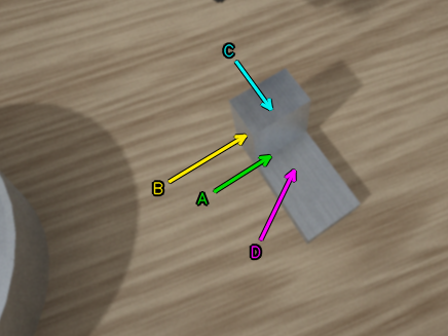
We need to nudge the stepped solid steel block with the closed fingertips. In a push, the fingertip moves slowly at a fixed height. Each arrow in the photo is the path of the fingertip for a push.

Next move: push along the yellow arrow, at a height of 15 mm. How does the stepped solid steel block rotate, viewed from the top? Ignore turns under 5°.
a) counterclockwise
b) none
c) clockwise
c
